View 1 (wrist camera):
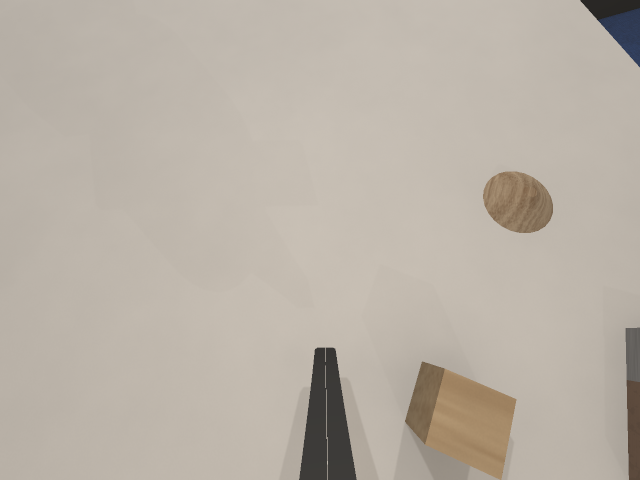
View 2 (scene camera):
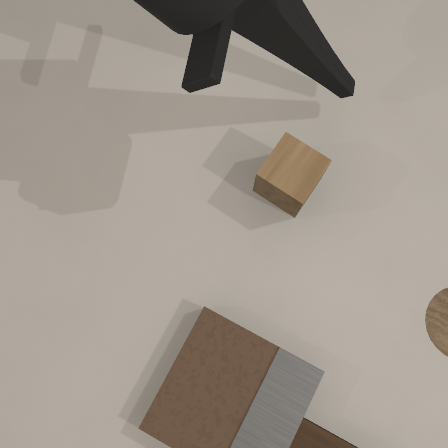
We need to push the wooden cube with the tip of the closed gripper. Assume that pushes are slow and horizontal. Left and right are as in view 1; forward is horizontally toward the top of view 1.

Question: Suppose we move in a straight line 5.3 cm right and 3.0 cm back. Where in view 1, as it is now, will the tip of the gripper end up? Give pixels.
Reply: [449, 426]

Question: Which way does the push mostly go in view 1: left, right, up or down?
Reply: right

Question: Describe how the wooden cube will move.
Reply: It slides, and turns counterclockwise by about 45° (seen from above).

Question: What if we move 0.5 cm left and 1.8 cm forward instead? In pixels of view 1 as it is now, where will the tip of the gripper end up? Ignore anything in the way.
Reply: [315, 313]

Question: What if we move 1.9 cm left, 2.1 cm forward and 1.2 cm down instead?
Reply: [289, 308]
